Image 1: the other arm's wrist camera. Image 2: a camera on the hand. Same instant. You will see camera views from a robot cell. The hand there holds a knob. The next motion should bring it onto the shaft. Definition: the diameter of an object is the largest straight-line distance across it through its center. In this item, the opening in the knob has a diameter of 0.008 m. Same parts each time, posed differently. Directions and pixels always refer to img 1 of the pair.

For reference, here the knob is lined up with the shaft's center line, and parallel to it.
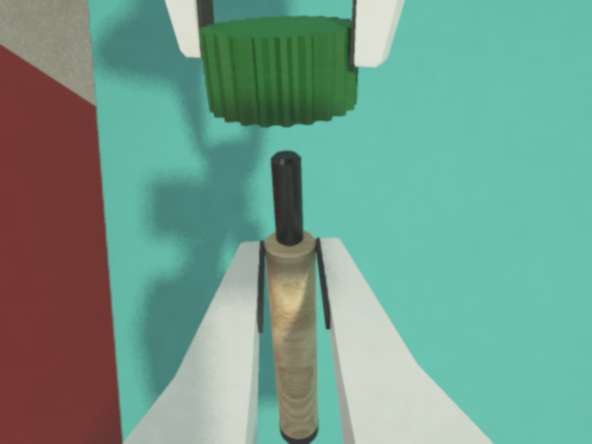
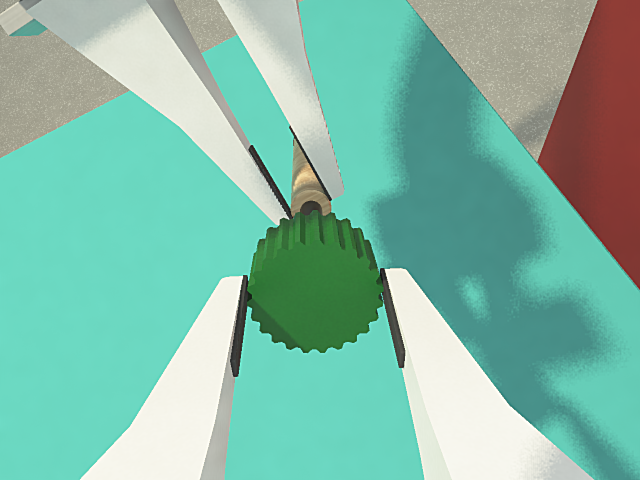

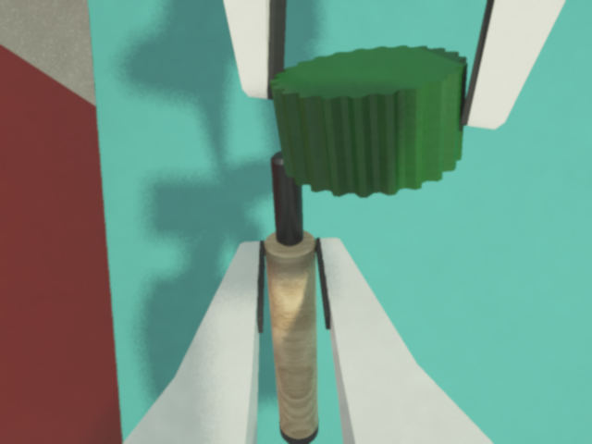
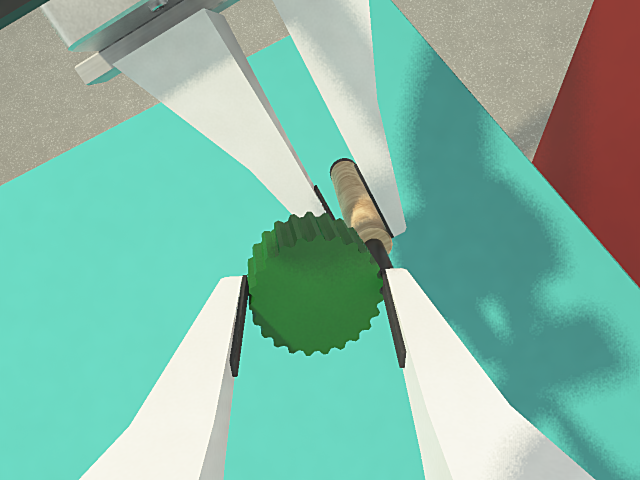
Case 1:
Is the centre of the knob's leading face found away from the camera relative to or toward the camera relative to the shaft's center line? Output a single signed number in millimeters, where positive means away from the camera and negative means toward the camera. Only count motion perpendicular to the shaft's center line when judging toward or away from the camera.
-19.5

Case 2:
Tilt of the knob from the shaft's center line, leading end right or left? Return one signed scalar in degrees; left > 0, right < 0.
-6

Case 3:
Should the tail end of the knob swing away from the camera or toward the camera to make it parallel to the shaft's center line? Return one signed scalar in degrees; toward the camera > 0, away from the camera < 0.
-1
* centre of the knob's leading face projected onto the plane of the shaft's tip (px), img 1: (367, 190)

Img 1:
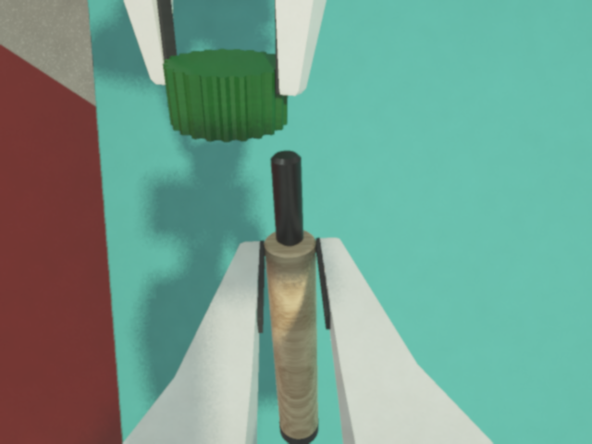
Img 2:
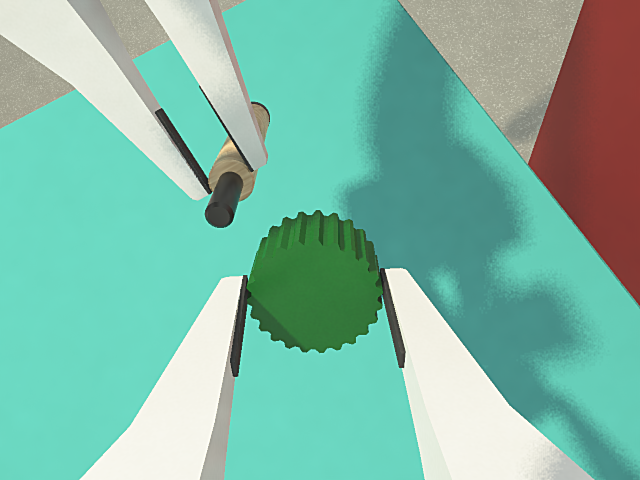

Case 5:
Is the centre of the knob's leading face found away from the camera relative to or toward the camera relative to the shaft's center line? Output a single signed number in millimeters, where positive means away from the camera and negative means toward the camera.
25.9

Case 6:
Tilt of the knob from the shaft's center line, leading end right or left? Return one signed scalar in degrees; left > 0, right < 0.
3

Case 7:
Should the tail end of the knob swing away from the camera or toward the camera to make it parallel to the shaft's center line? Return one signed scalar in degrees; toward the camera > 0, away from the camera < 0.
-2
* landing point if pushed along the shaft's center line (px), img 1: (230, 124)

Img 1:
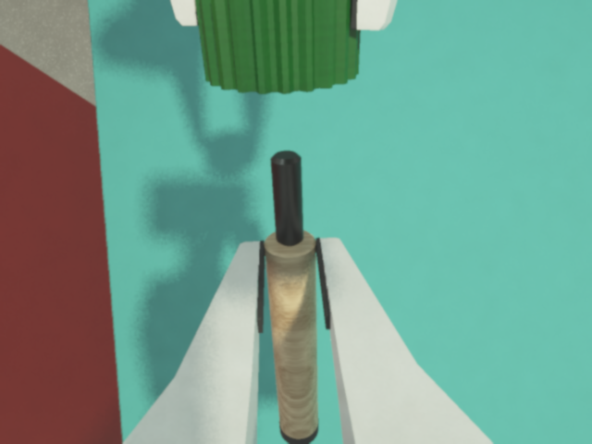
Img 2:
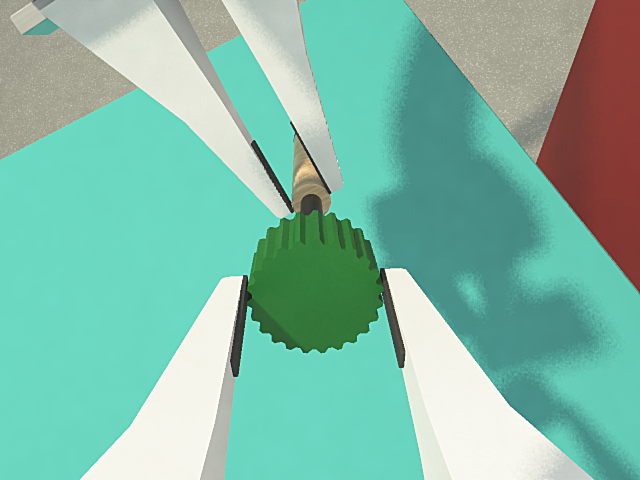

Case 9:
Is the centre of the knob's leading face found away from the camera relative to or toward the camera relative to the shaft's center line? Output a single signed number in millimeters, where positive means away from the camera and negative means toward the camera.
0.0

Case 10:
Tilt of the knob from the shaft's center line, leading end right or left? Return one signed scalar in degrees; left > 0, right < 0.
0

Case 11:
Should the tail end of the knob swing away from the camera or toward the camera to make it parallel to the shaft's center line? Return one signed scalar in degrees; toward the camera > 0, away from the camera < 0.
0
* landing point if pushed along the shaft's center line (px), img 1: (286, 154)
